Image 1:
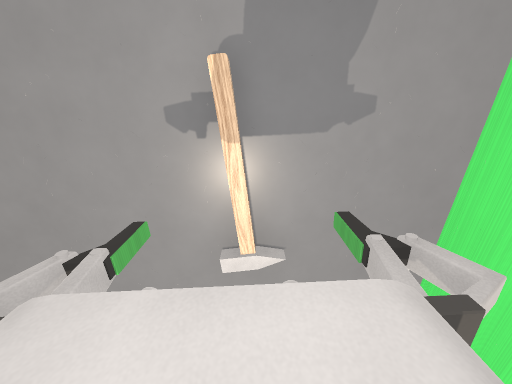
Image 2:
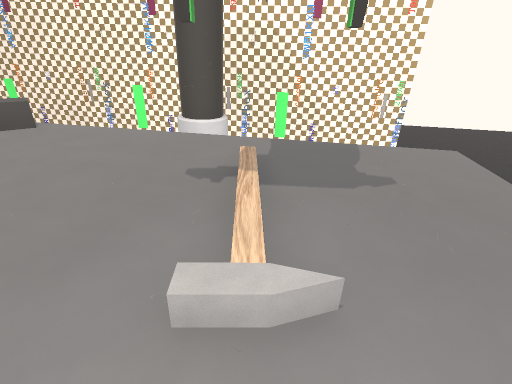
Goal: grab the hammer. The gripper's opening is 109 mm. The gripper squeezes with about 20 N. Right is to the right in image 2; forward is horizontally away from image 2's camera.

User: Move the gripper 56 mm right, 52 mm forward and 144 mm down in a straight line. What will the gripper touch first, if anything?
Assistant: The hammer
